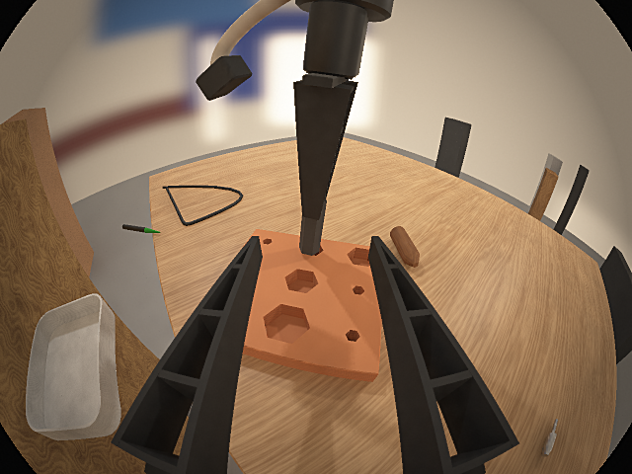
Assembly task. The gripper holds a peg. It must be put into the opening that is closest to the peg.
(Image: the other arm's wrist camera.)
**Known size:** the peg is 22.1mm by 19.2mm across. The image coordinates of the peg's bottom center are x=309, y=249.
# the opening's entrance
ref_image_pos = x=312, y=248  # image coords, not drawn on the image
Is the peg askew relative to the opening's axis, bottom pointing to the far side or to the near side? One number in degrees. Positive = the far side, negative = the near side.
-2
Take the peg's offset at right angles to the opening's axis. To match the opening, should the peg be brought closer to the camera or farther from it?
Farther
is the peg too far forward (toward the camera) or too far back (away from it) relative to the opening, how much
too far forward, 5 mm
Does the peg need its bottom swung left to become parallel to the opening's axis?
no
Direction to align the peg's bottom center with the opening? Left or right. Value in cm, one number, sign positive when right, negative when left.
+0.4
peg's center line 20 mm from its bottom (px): x=310, y=233
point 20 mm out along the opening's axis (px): x=313, y=234
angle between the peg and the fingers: 10°
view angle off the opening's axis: 51°
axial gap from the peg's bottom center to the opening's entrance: 0.4 cm
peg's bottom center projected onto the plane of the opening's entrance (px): x=309, y=251
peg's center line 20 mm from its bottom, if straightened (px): x=309, y=233
